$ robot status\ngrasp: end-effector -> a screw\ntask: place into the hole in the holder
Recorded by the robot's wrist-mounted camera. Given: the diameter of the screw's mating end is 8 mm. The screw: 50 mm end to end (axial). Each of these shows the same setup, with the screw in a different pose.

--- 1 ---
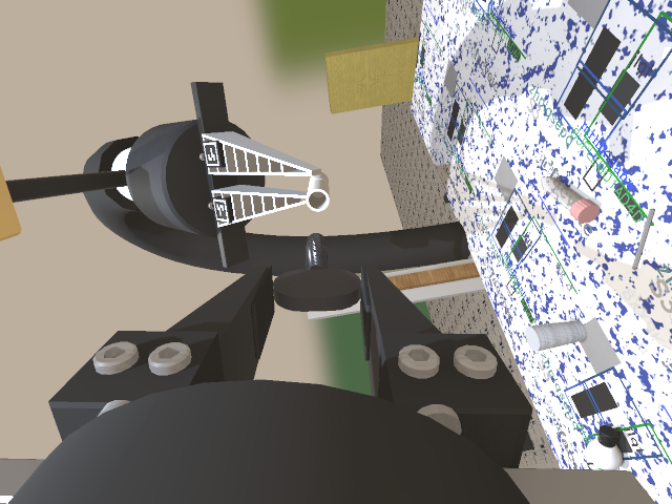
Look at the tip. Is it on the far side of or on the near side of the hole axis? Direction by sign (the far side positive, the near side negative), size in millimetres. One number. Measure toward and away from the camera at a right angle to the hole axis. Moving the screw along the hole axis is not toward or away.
+9.8
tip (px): [316, 241]
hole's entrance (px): [317, 200]
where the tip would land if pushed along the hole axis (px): [317, 220]

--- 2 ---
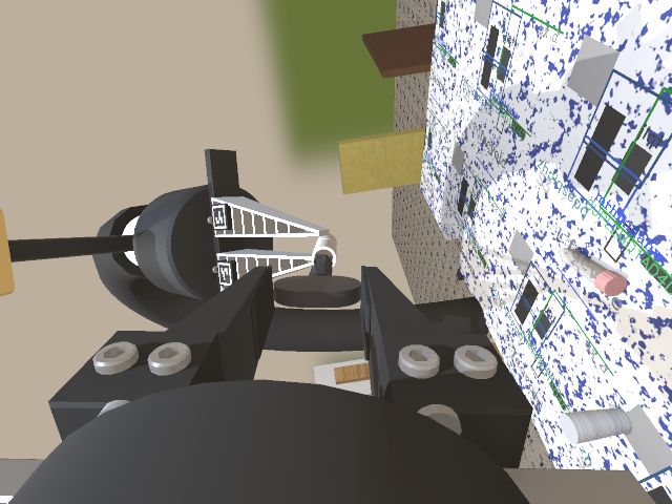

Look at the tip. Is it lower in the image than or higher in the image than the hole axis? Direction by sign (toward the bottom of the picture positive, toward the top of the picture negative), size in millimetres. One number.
0.0
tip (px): [323, 263]
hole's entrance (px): [323, 258]
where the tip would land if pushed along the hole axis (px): [324, 258]

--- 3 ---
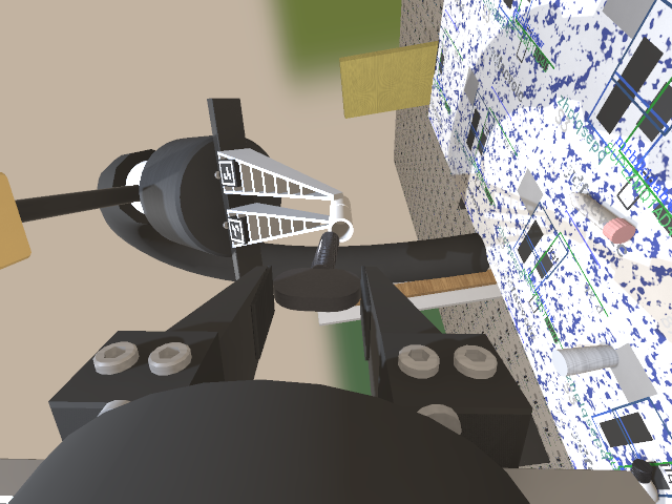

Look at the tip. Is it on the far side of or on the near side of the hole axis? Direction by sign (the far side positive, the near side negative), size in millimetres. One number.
+0.2
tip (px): [330, 240]
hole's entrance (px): [340, 230]
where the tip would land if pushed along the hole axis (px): [330, 230]

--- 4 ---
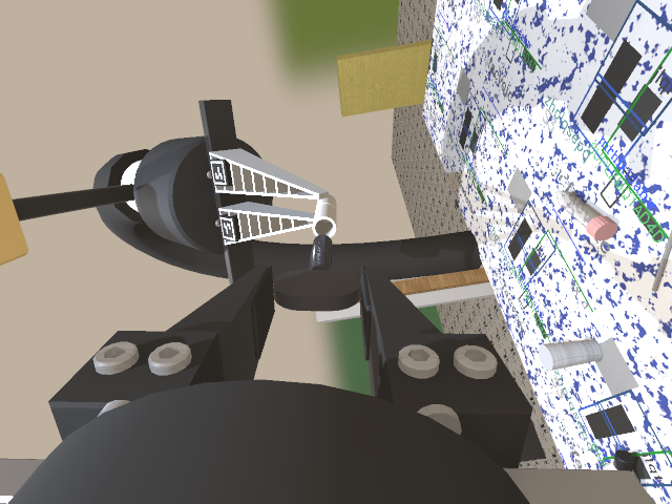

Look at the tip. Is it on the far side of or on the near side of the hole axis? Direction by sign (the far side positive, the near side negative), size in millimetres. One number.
0.0
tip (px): [322, 243]
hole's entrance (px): [324, 228]
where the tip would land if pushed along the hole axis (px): [324, 228]

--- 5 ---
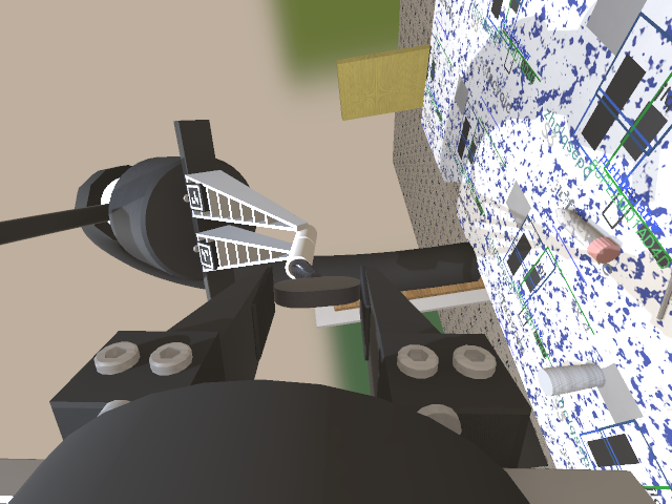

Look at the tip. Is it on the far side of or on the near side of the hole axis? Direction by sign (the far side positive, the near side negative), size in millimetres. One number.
-1.3
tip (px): [300, 268]
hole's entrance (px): [298, 268]
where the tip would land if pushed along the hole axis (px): [300, 266]

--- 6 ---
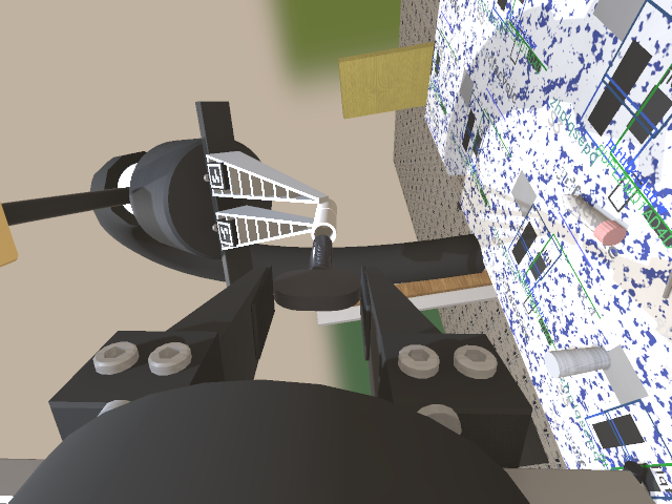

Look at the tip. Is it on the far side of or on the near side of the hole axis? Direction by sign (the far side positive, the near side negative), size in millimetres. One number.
0.0
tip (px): [322, 243]
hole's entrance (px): [323, 234]
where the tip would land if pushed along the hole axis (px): [323, 234]

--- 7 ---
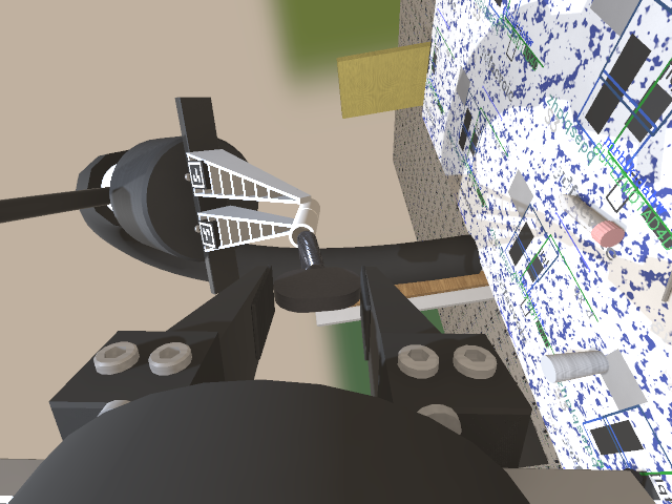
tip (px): [306, 239]
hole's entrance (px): [302, 236]
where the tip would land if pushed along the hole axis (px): [307, 237]

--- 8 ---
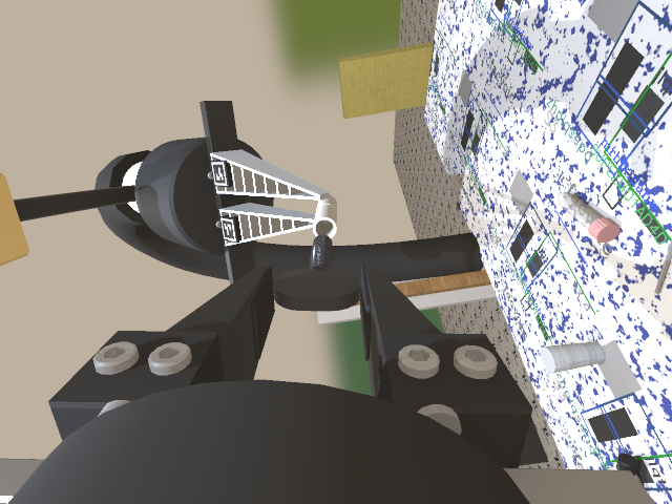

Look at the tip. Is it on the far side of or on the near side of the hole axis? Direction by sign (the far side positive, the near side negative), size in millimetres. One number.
0.0
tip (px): [322, 243]
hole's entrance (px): [324, 228]
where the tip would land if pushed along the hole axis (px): [324, 228]
